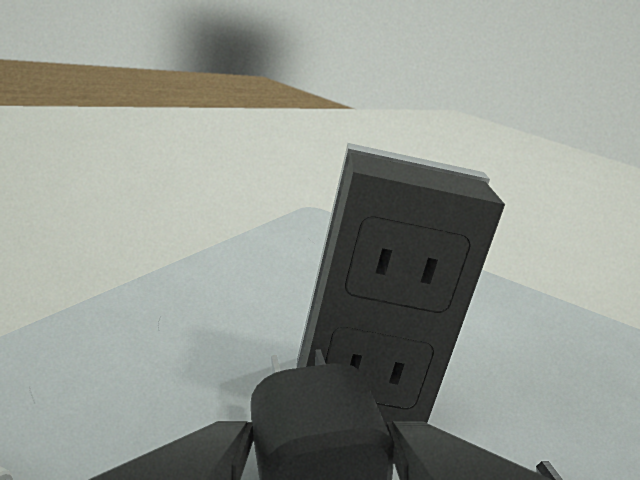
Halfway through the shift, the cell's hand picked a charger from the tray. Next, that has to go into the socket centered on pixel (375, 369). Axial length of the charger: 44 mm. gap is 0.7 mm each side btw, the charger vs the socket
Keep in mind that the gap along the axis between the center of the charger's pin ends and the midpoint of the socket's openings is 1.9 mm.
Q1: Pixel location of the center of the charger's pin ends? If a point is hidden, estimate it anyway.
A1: [295, 360]
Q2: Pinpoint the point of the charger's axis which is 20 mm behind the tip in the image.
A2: [309, 408]
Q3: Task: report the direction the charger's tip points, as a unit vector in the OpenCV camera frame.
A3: [-0.21, -0.44, 0.87]
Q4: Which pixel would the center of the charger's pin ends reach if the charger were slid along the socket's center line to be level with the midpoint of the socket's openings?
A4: [296, 356]
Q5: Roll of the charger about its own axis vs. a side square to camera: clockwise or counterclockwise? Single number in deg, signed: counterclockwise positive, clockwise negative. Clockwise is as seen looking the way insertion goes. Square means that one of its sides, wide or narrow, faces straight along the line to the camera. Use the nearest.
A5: -12
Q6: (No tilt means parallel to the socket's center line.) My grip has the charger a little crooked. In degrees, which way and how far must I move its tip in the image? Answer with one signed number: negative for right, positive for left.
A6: -14°
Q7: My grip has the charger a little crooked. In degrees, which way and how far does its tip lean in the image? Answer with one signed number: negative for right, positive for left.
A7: 14°
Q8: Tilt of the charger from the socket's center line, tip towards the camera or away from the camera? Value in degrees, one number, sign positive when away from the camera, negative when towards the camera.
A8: -4
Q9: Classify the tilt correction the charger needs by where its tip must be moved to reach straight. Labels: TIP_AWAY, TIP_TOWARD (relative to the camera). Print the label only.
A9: TIP_AWAY
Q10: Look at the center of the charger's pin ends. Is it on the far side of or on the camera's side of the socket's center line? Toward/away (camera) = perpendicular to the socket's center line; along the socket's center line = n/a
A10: Camera's side
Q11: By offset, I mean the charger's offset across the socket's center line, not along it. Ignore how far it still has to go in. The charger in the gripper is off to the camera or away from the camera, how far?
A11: To the camera, 4.6 mm.
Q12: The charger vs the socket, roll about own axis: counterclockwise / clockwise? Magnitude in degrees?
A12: Counterclockwise, 12°
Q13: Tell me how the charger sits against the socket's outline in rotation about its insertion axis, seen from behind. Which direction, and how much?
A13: Counterclockwise, 12 degrees
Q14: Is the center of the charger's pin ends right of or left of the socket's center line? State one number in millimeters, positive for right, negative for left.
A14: -23.2
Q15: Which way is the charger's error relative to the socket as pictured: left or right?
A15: Left
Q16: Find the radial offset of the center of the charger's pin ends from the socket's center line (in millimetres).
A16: 23.6 mm
